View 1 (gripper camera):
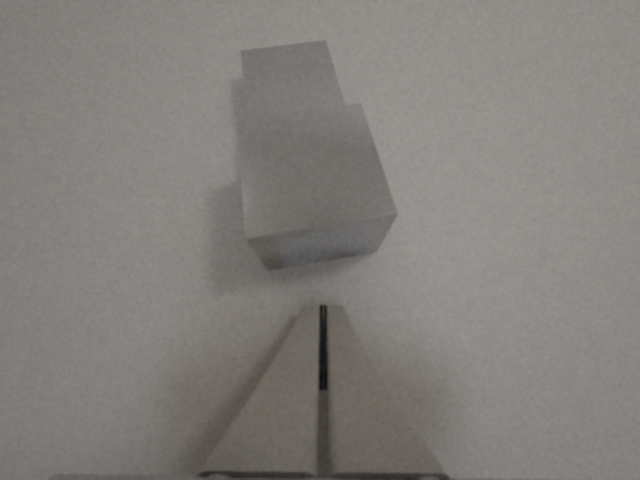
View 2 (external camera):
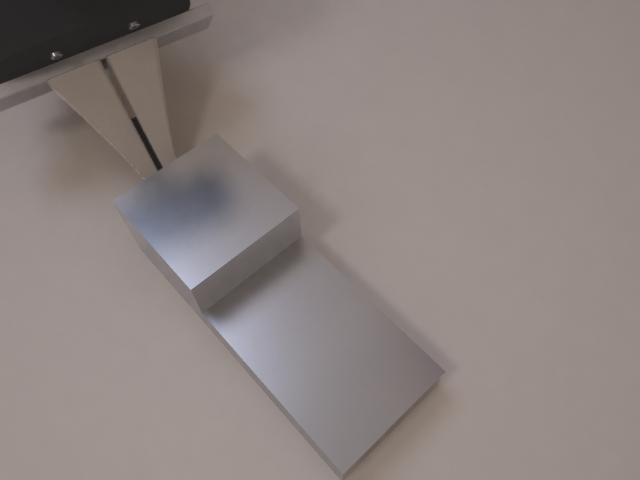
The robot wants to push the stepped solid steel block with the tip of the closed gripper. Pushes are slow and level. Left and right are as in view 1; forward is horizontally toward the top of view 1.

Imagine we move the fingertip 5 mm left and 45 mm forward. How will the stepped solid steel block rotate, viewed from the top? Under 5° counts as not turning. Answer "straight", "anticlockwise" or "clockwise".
straight

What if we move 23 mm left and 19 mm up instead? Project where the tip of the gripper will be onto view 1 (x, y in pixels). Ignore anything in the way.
(255, 307)

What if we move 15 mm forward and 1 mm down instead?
(323, 279)

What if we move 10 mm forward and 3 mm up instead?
(323, 287)

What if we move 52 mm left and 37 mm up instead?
(134, 297)
